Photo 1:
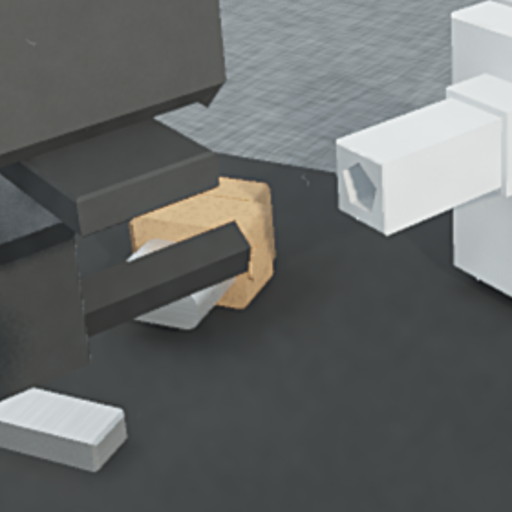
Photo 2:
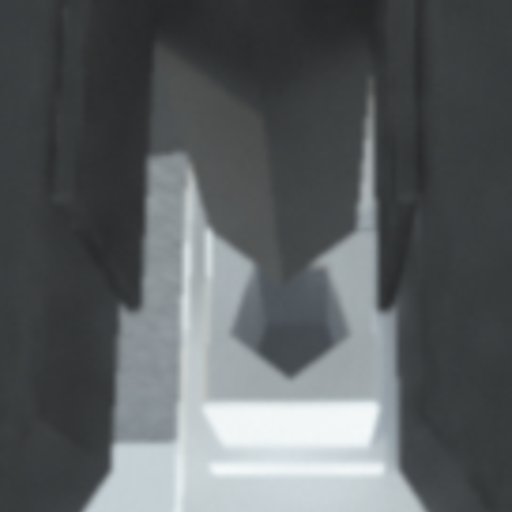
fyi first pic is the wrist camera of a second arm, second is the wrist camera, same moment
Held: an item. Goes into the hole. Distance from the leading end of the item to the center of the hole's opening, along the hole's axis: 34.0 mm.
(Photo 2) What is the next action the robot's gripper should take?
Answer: Shift the item 2 mm toward the bottom of the picture. Then slide it straight in.

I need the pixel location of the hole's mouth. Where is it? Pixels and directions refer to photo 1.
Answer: (359, 187)

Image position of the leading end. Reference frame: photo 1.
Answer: (237, 245)

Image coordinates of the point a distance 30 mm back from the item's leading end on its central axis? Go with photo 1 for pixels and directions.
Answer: (115, 293)

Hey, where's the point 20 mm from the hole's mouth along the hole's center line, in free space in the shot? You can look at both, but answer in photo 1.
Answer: (289, 215)

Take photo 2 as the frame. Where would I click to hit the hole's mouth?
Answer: (291, 314)

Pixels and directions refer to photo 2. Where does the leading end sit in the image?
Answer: (283, 206)

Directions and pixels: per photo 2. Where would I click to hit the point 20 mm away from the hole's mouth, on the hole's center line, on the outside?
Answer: (286, 271)

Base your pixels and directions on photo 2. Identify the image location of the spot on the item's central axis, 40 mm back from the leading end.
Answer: (265, 21)

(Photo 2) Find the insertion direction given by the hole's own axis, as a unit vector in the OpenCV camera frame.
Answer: [0.00, 0.38, 0.92]

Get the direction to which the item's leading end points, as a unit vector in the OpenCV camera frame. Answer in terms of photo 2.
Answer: [0.00, 0.38, 0.92]

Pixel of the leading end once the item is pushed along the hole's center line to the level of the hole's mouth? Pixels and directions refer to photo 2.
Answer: (291, 292)

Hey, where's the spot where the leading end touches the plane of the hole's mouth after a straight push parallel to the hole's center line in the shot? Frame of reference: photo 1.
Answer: (360, 196)

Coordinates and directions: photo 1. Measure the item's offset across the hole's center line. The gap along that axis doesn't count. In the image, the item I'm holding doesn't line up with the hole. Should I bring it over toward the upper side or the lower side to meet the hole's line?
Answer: upper
